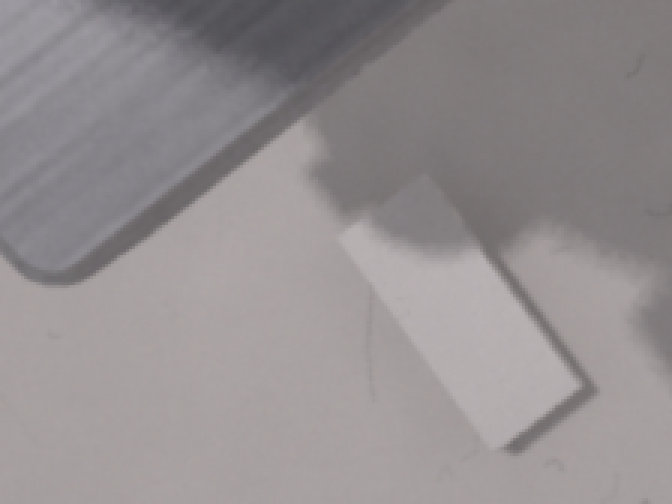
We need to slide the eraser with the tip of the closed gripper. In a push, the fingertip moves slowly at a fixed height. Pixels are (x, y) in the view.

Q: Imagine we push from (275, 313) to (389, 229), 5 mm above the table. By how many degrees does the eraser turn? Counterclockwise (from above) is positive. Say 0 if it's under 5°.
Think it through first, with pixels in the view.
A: In the view, it goes mostly right.
The center of mass is at (462, 312).
The push's line passes above the center of mass.
Pushing right, above the center of mass, turns it clockwise.
Answer: -22
